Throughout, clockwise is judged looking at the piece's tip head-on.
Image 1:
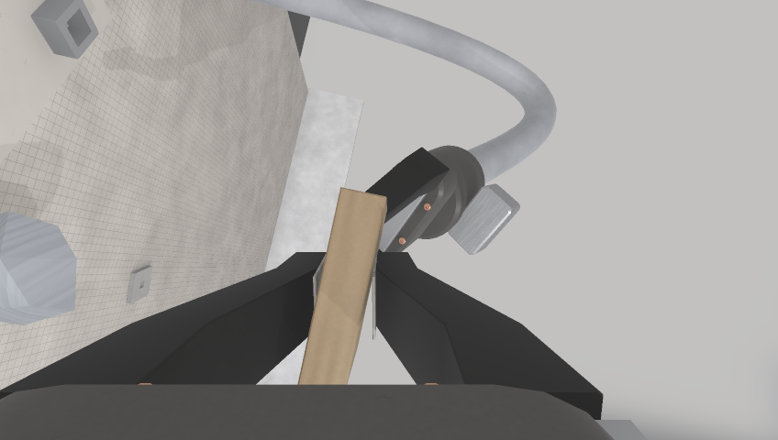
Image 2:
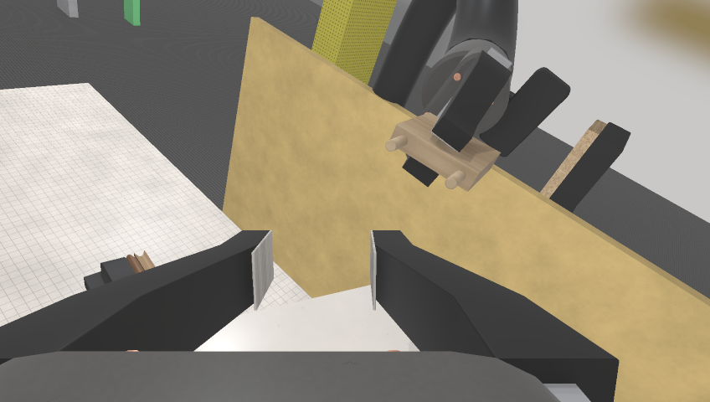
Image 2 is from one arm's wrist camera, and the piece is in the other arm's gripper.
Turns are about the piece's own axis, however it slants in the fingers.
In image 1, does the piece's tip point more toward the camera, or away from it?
Away

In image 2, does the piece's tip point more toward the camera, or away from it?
Toward

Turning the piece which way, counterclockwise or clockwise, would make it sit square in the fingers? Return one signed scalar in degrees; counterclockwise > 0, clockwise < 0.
-12
